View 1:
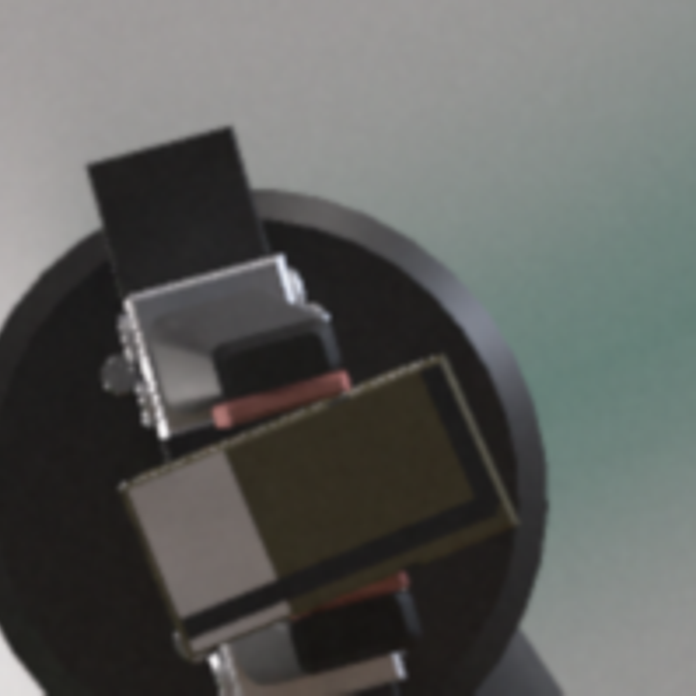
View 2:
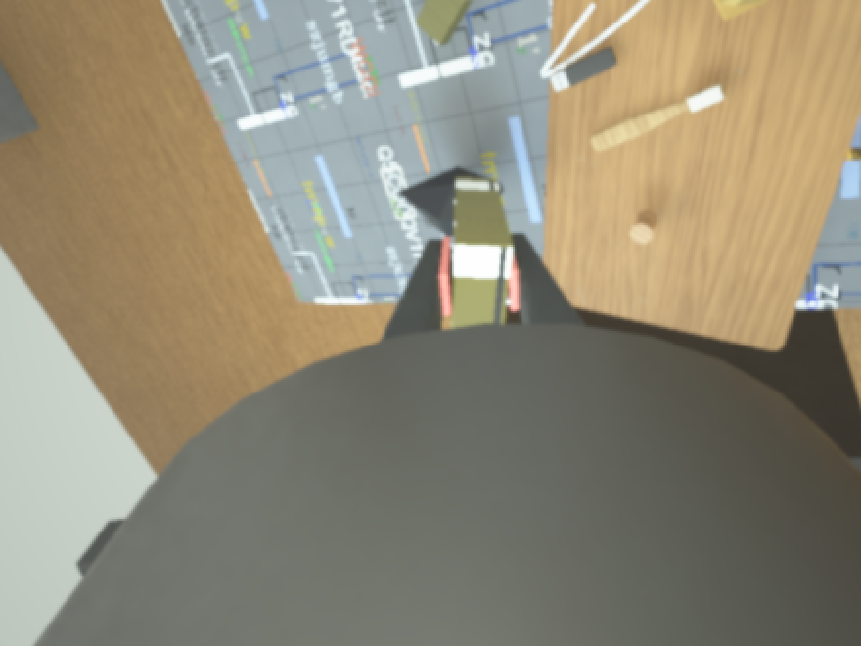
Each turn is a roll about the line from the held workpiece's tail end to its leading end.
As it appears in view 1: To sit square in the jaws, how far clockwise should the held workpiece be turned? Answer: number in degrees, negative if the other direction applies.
+7
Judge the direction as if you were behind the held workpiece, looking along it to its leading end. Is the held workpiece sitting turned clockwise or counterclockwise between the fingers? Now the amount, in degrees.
clockwise, 7 deg
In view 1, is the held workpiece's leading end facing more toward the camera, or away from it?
toward
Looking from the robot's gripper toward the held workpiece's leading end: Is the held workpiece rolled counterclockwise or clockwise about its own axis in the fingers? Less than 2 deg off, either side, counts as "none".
clockwise
